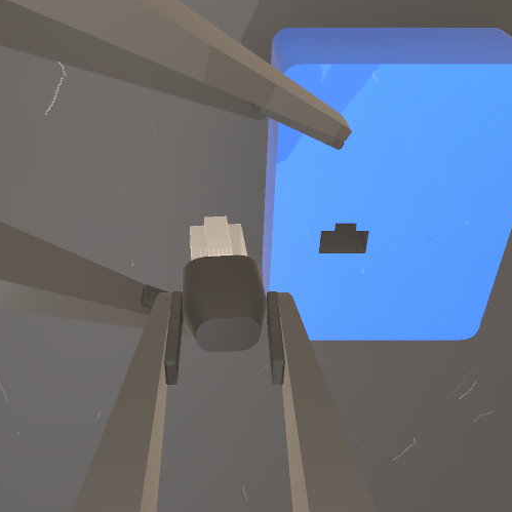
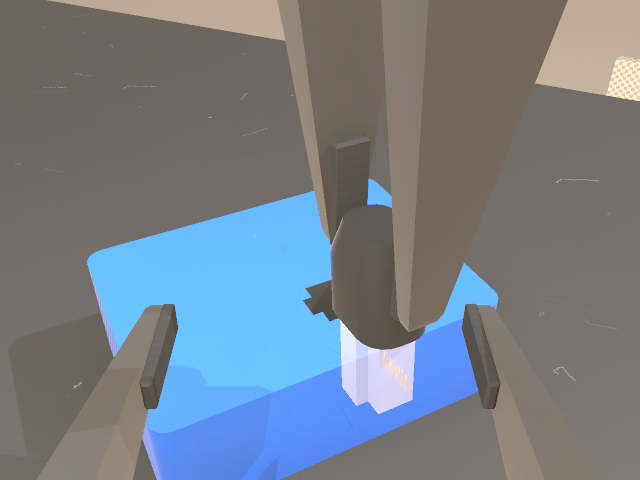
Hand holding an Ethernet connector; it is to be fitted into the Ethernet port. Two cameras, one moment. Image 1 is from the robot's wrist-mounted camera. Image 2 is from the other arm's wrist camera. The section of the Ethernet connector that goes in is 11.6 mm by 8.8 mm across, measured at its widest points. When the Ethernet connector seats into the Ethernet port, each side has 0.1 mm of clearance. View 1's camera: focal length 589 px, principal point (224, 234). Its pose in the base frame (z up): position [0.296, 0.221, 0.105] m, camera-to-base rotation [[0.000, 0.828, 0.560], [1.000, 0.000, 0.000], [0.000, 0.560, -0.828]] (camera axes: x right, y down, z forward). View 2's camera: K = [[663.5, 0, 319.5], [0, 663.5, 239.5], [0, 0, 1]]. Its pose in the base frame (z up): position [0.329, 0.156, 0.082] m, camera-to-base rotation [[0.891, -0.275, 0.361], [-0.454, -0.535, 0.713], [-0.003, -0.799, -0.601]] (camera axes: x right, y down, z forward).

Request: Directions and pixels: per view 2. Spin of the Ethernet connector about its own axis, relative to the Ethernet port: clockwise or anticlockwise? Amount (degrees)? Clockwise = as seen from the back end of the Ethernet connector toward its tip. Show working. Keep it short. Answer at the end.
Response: Across its tip, its midline runs from (354, 394) to (398, 376)
Matched to the Ethernet port, that would run from (354, 394) to (398, 376)
So it's rolled about 0°
Answer: 0°

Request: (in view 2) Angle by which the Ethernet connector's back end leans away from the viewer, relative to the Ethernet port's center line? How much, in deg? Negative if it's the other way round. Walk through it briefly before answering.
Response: If it were straight, the Ethernet connector would be seen about 41° from end-on
It's seen about 45° from end-on
Its back end leans 45 - 41 = 4° away from the viewer, so its tip points toward the viewer
Answer: 4

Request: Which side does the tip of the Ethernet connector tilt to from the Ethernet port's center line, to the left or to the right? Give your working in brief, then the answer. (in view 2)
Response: Tip at (377, 385)
30 mm back along its center line: (378, 237)
If it were straight, that would be at (387, 247)
The difference has a component of 8.3 px to the left
At about 6.89 px/mm, that's 8.3 / 6.89 = 1.2 mm
Its back end leans asin(1.2 / 30) = 2° that way, so its tip points to the right
Answer: right

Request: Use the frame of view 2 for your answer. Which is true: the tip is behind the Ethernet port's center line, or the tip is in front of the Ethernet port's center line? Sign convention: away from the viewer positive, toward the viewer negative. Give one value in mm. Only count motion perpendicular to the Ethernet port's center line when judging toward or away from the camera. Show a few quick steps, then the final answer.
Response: View 2: tip at (377, 385), Ethernet port at (331, 299)
View 1: tip at (215, 236), Ethernet port at (343, 242)
Let g be the gap along the axis, d the offset away from view 2's camera, and s the offset to the right in view 2
s ≈ 9.4 mm
In view 2 it looks -14.6 mm out along the axis: 0.74 g + 0.67 d - 0.03 s = -14.6
In view 1 it looks -27.4 mm across the axis (right is positive): 0.64 d - 0.77 s = -27.4
Solving: g = 9.2 mm, d = -31.5 mm
Answer: -31.5
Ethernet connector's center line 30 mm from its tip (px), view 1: (227, 326)
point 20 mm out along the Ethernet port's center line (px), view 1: (358, 293)
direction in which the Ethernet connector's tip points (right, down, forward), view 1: [-0.09, -0.56, 0.82]
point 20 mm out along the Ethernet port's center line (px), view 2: (331, 225)
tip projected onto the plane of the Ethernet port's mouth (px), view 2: (374, 419)
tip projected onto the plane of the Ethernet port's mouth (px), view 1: (215, 215)
